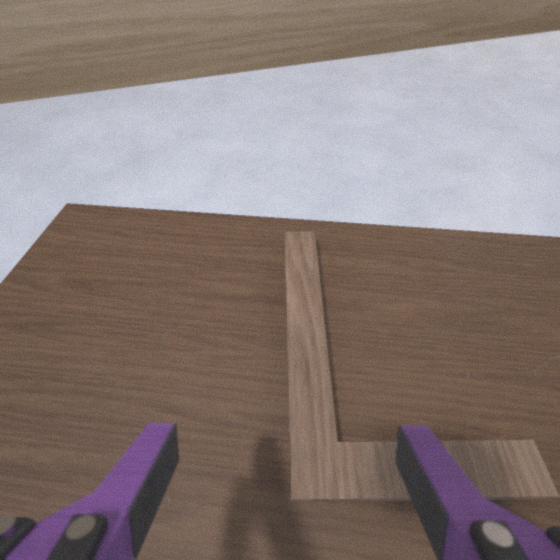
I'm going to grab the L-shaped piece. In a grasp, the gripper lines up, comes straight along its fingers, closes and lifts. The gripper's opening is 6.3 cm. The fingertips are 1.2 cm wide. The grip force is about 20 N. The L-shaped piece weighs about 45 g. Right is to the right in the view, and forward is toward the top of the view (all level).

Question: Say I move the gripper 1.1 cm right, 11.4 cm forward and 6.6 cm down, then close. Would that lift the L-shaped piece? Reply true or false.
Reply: true

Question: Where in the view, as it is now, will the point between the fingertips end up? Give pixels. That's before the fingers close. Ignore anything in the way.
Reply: (300, 277)

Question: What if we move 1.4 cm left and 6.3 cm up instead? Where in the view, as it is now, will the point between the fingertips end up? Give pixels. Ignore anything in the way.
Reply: (186, 341)
